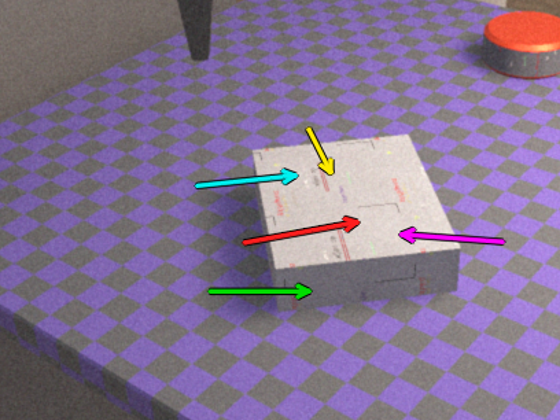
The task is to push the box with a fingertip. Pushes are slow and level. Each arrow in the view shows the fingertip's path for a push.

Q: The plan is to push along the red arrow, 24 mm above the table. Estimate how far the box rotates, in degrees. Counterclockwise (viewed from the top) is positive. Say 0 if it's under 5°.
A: 12
